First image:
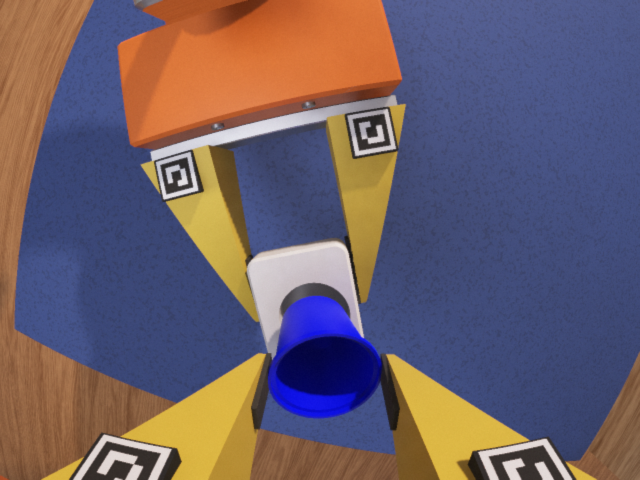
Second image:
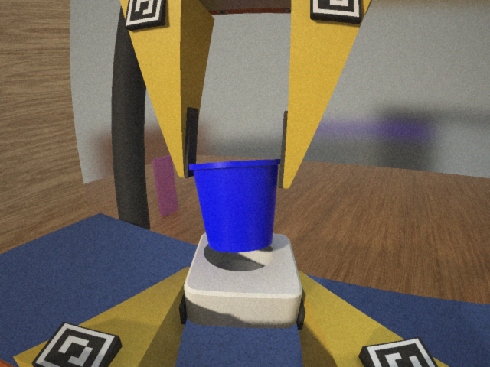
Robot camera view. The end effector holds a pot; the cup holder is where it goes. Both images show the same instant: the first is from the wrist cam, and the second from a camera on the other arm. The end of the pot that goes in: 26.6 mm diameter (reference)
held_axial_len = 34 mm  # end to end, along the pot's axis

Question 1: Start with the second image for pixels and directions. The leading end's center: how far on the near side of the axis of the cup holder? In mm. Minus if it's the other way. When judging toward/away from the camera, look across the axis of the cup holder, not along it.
-2.0
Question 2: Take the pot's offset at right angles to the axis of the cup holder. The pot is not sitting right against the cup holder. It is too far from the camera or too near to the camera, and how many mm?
Too far from the camera, by 2.0 mm.
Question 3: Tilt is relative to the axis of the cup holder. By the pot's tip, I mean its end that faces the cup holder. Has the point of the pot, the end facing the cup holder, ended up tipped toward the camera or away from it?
Toward the camera
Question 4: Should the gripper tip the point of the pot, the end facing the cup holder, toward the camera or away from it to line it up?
Away from it
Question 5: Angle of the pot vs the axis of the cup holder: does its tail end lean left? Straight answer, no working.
yes
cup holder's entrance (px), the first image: (314, 317)
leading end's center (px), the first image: (314, 324)
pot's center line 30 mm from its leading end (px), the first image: (324, 373)
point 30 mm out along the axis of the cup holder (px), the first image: (312, 349)
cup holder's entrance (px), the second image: (239, 251)
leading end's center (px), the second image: (240, 242)
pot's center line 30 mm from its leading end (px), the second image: (235, 171)
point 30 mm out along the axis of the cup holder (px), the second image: (241, 182)
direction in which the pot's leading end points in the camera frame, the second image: [0.06, 1.00, 0.08]
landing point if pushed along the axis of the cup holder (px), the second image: (240, 249)
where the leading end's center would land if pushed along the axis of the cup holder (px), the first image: (314, 321)
